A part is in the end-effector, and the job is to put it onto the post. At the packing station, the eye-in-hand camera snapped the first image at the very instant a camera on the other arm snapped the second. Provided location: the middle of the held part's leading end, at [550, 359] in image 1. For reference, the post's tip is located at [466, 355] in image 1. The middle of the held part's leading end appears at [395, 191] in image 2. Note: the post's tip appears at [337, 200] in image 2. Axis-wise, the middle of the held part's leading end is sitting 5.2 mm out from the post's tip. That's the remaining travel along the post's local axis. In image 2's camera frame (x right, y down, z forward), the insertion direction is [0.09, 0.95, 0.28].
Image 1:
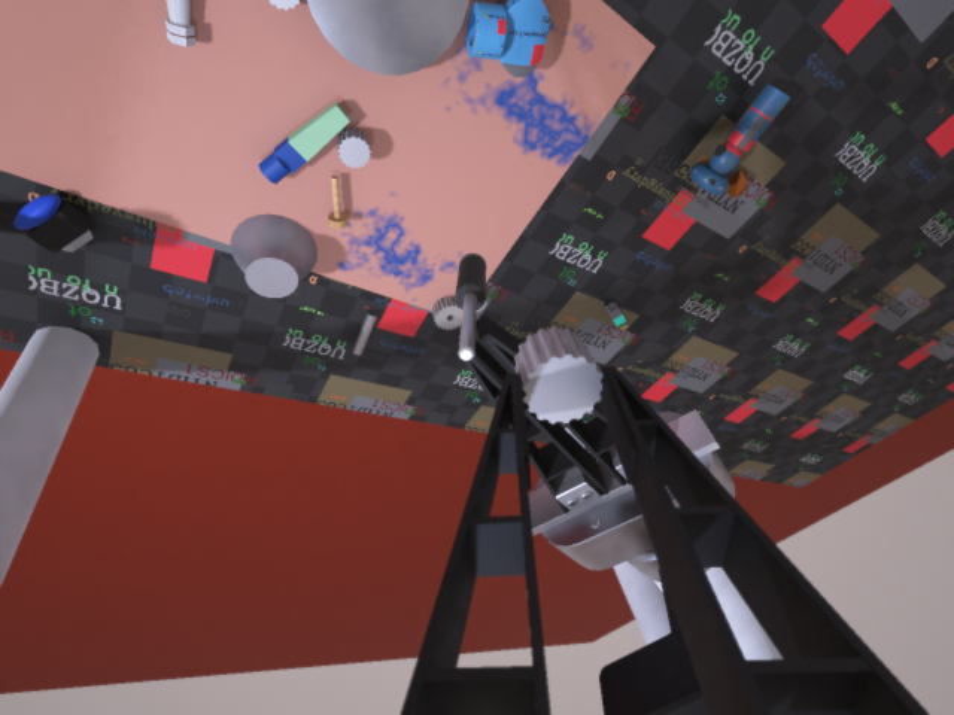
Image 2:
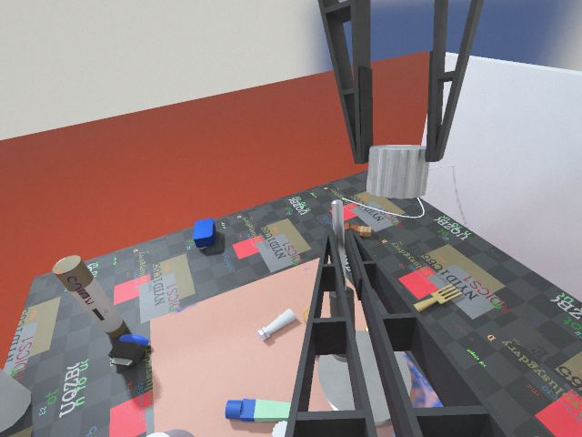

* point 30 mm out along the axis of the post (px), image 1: [462, 407]
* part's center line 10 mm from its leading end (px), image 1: [557, 375]
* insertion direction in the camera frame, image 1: [0.03, -0.50, 0.86]
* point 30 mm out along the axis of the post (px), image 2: [333, 135]
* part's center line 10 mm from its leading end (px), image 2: [397, 168]
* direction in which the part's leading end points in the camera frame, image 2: [0.02, 0.95, 0.32]
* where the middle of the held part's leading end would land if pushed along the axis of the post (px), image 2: [394, 203]
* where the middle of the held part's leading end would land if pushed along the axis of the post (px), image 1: [549, 351]
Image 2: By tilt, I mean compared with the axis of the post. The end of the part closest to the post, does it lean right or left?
It leans left.
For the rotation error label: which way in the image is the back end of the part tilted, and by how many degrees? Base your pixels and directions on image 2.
Right, 5°
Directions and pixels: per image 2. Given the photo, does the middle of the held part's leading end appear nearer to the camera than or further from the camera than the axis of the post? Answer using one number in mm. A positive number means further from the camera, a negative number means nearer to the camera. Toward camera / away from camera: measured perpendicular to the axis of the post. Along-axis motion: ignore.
-10
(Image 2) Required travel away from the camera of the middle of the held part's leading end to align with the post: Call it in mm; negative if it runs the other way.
+10
